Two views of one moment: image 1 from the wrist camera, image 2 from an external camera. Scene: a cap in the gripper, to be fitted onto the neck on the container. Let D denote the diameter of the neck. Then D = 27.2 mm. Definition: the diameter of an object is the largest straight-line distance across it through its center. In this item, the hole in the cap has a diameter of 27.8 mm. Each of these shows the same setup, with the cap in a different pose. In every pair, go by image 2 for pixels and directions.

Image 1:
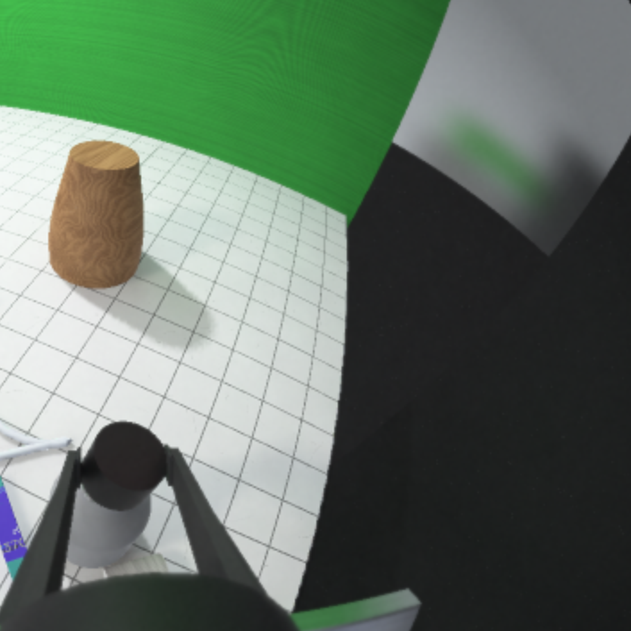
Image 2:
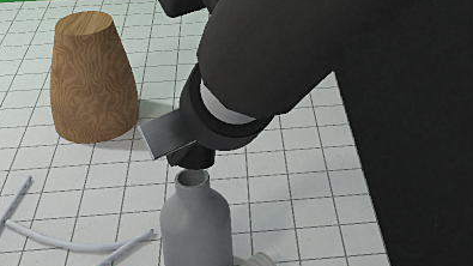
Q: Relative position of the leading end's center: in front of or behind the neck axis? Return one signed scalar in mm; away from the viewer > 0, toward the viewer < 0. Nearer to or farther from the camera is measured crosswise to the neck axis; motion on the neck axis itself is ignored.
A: -5.0

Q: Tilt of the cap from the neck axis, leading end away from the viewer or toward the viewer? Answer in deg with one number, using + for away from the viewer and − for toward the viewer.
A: -11.4

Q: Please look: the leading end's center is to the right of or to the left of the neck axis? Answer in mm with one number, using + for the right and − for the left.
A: 2.9

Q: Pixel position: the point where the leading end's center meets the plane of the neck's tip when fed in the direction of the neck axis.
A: x=195, y=180

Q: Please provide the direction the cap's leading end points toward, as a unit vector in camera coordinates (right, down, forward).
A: [-0.10, 0.98, 0.19]

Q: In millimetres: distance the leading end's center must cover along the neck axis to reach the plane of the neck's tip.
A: 18.3 mm

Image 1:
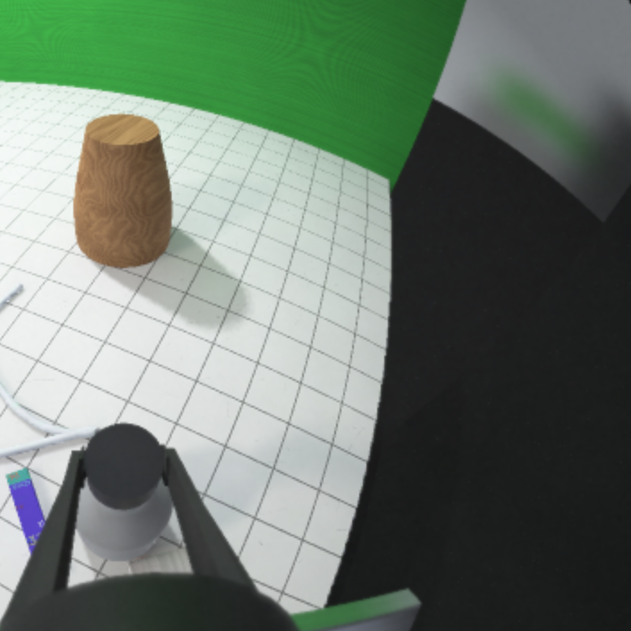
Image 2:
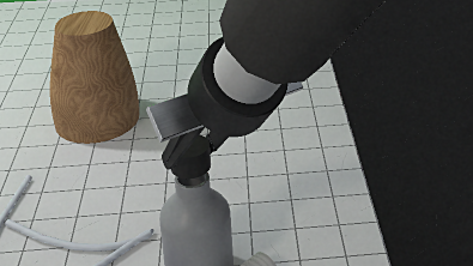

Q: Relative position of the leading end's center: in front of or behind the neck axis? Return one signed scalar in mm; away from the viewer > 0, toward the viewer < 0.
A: 0.0

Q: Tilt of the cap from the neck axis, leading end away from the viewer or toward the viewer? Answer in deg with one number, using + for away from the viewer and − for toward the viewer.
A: 0.0

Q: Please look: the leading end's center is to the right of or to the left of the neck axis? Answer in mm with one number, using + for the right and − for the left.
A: 0.0

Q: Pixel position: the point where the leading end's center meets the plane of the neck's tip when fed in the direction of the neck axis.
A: x=191, y=177

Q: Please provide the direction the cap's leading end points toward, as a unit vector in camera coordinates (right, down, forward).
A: [0.01, 0.92, 0.40]

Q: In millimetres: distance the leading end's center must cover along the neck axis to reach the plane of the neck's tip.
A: 10.2 mm

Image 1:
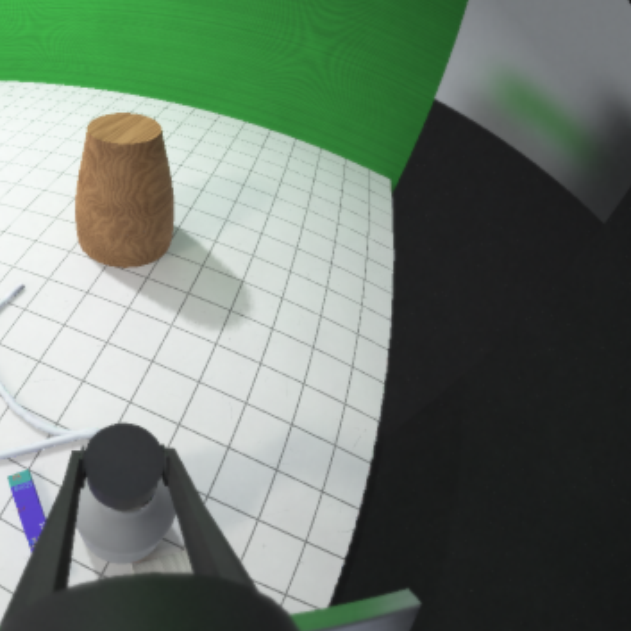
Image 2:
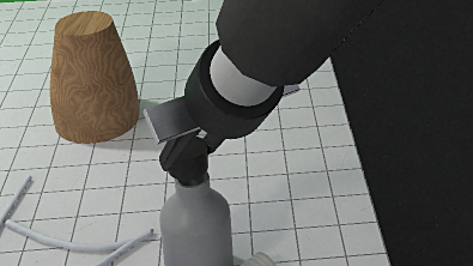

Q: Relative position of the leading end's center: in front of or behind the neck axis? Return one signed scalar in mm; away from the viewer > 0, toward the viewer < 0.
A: 0.9

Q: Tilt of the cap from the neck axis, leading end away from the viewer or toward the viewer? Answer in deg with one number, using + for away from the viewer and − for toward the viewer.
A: 0.0

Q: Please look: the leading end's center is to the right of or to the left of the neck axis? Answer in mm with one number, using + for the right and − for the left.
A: -2.1

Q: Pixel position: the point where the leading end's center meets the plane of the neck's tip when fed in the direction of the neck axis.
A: x=189, y=177

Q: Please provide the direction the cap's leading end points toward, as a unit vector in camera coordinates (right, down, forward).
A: [0.01, 0.92, 0.40]

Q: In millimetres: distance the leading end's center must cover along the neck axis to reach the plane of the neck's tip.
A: 8.4 mm
